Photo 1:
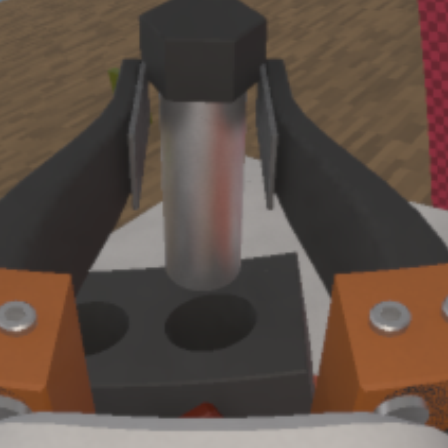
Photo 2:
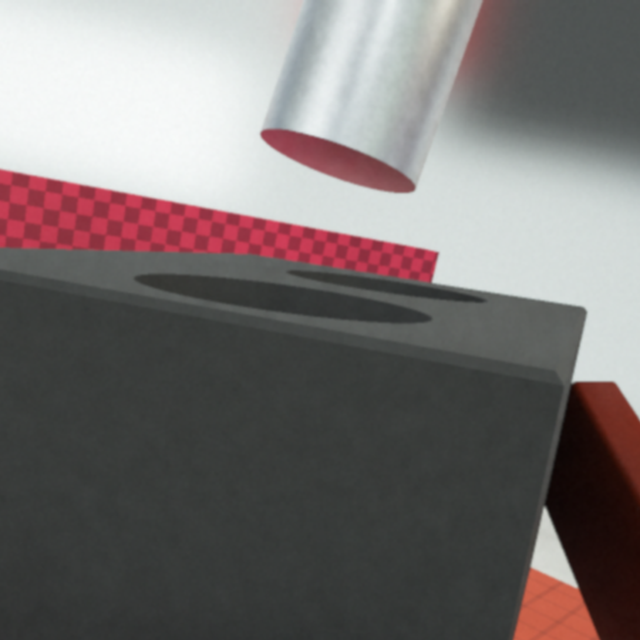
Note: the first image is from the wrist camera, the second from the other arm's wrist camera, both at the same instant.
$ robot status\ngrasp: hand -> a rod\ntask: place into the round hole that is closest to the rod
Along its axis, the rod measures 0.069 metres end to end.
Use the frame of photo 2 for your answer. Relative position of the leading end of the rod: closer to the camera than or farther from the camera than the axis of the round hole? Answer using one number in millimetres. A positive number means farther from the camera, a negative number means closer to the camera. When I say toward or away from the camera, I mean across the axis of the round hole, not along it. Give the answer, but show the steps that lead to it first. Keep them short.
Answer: Photo 2: tip at (337, 162), round hole at (386, 285)
Photo 1: tip at (202, 265), round hole at (210, 321)
Let g be the gap along the axis, d the offset away from photo 2's camera, and s the offset to the right in photo 2
s ≈ -7.6 mm
In photo 2 it looks 12.8 mm out along the axis: 1.0 g + 0.06 d = 12.8
In photo 1 it looks 1.3 mm across the axis (right is positive): 1.0 d + 0.08 s = 1.3
Solving: g = 12.7 mm, d = 1.9 mm
Answer: 1.9

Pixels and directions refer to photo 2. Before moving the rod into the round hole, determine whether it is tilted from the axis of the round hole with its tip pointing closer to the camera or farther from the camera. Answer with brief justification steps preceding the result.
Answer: If it were straight, the rod would be seen about 94° from end-on
It's seen about 101° from end-on
Its rear end leans 101 - 94 = 7° farther from the camera, so its tip points closer to the camera
Answer: closer

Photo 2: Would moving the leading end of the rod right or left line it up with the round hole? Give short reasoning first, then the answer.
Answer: Tip at (337, 162), round hole at (386, 285)
Gap along the axis ≈ 12.8 mm
Pushed straight in, it lands at (321, 275)
Its miss has a component of 65.0 px left
Scale that way ≈ 8.6 px/mm
Offset = 65.0 / 8.6 = 7.6 mm
Answer: right

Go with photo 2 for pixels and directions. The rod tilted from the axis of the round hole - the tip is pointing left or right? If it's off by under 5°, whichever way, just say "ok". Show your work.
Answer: Tip at (337, 162)
10 mm back along its center line: (367, 76)
If it were straight, that would be at (351, 69)
The difference has a component of 16.7 px right
At about 8.95 px/mm, that's 16.7 / 8.95 = 1.9 mm
Its rear end leans asin(1.9 / 10) = 11° that way, so its tip points left
Answer: left
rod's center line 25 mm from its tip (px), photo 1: (202, 188)
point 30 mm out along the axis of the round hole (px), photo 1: (188, 225)
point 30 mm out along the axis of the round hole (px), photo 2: (431, 2)
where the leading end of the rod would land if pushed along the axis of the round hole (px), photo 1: (211, 302)
